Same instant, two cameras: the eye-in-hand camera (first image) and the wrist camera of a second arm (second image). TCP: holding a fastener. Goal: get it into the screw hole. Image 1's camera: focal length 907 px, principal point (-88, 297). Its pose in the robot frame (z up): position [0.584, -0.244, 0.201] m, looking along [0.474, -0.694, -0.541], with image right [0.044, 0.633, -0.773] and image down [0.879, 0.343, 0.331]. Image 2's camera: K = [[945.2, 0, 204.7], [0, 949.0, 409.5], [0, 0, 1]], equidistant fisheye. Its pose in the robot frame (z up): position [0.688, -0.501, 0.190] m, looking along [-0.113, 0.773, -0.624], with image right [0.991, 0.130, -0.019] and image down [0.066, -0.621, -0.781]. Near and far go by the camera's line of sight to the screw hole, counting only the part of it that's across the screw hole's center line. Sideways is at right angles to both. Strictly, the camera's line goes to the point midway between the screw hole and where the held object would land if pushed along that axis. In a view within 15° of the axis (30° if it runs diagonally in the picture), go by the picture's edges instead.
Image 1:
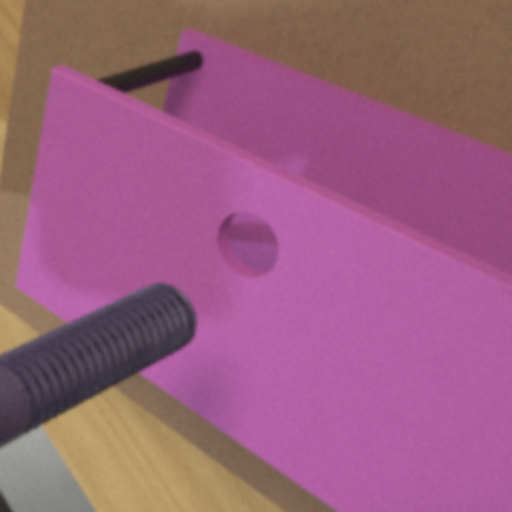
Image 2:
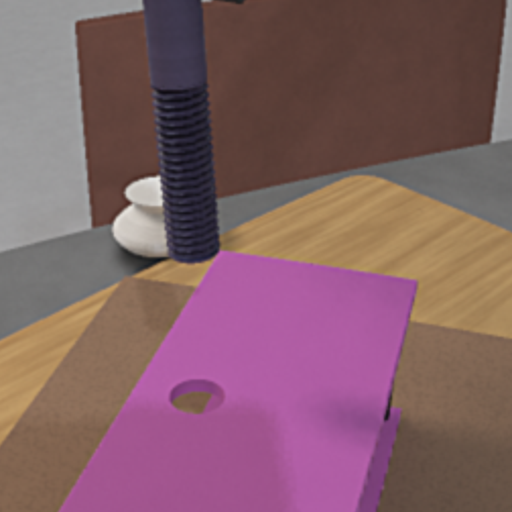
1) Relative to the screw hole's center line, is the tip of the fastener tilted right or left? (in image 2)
Right

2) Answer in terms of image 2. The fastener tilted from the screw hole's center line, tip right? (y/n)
Yes

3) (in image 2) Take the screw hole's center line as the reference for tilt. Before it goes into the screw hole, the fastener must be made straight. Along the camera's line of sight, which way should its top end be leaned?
Toward the camera

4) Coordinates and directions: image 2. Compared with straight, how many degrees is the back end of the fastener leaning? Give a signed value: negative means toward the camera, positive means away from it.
+2°

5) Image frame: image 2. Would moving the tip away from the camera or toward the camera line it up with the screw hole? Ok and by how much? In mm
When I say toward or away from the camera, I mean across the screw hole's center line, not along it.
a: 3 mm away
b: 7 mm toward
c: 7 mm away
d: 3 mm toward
b

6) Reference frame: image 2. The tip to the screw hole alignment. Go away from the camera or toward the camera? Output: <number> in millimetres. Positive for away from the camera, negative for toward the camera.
-7

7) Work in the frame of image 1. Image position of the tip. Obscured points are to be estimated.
(167, 315)

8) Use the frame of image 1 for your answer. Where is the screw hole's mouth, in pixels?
(247, 244)

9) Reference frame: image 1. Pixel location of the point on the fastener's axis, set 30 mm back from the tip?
(45, 377)

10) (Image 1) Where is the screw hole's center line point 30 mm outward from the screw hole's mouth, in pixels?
(148, 296)

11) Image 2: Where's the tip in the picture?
(194, 252)

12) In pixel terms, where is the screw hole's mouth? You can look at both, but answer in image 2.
(197, 396)

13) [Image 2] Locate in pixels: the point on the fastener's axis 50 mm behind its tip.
(174, 31)

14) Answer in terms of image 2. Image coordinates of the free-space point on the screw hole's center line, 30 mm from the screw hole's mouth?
(193, 286)

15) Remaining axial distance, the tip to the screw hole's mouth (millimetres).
34 mm

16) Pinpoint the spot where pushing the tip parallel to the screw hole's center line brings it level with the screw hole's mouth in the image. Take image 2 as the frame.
(197, 377)

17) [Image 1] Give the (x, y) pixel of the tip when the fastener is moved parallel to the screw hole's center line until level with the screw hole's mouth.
(282, 252)

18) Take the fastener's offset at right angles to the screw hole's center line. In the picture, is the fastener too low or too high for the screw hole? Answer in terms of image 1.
It's too low in the picture.

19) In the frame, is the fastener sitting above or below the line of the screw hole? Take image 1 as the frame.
Below

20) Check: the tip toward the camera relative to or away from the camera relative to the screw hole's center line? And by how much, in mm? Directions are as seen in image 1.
Toward, 6 mm

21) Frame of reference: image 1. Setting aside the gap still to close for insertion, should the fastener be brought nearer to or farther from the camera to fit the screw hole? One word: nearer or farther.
farther
